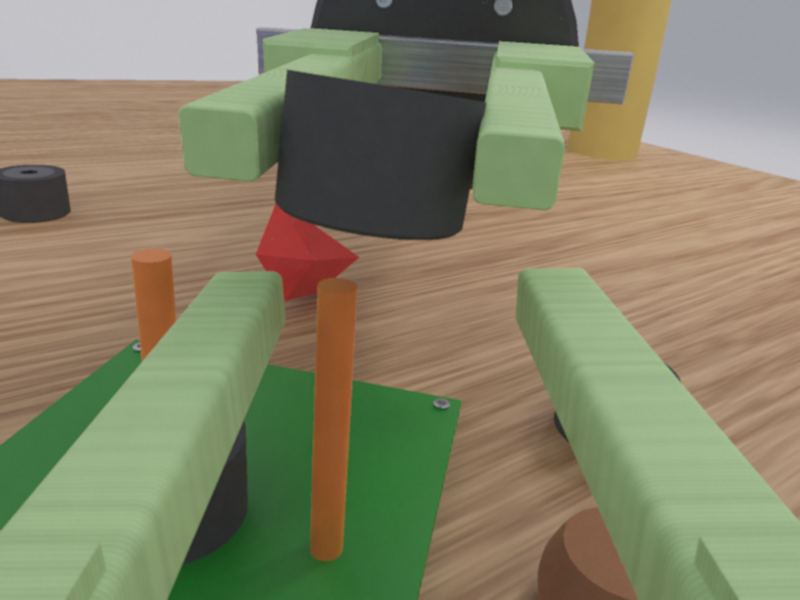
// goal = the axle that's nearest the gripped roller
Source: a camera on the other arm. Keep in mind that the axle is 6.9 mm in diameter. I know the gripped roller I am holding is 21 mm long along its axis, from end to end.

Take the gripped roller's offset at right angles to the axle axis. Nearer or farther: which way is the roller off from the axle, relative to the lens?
Farther
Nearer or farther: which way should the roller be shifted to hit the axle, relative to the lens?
Nearer
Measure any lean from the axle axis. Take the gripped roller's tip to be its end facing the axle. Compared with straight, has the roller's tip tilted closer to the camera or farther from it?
Closer to the camera.
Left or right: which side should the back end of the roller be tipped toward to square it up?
Left
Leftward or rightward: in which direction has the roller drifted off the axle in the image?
Rightward
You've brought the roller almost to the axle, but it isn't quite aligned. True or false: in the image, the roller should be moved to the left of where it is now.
True
